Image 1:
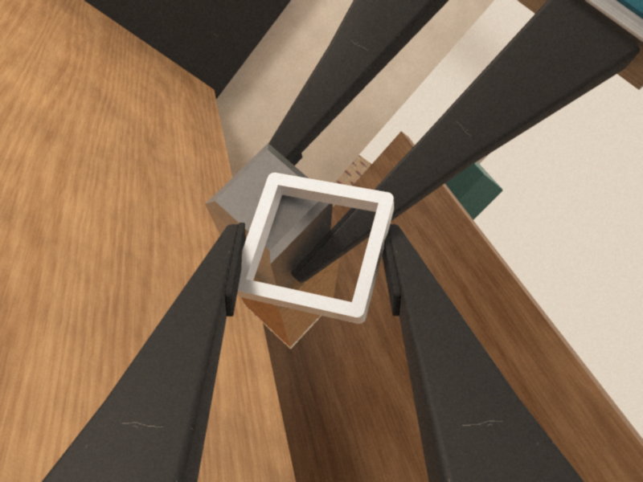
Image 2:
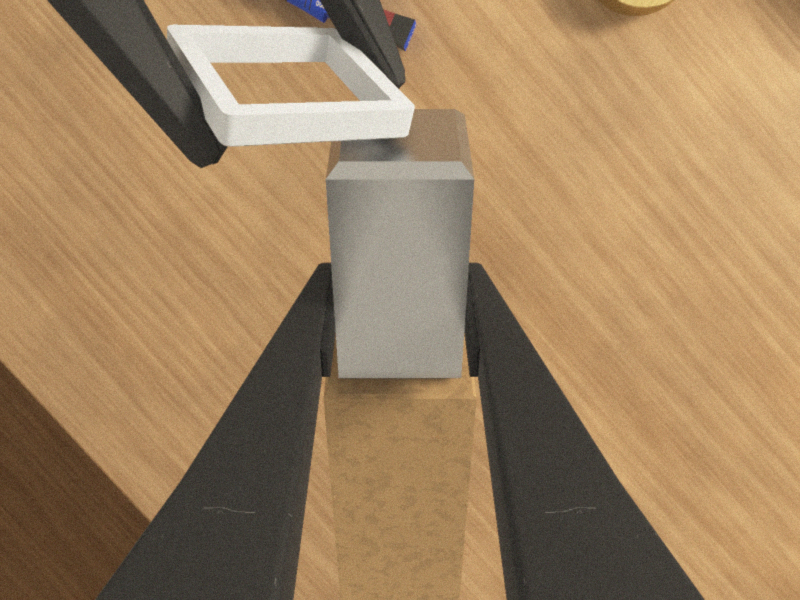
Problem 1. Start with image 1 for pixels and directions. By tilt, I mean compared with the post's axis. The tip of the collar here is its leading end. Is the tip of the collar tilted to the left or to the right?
The tip is tilted to the right.
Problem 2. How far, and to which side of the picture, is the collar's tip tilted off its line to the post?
8° to the right
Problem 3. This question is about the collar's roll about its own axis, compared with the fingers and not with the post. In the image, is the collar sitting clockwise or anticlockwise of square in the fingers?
clockwise
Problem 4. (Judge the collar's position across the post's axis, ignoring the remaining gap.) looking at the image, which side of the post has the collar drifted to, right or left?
right
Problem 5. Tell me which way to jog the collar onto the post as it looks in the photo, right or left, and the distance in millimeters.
Left, 10.2 millimeters
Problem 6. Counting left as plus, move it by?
10.2 mm
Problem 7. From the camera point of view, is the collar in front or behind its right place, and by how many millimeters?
In front, 15.9 mm
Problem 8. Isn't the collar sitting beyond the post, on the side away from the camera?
No
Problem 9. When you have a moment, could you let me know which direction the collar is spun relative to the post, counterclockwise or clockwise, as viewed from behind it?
Counterclockwise
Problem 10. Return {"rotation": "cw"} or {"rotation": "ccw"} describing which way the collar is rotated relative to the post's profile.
{"rotation": "ccw"}
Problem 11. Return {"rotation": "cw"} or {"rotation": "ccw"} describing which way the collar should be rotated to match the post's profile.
{"rotation": "cw"}
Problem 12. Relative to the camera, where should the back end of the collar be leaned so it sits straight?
Toward the camera
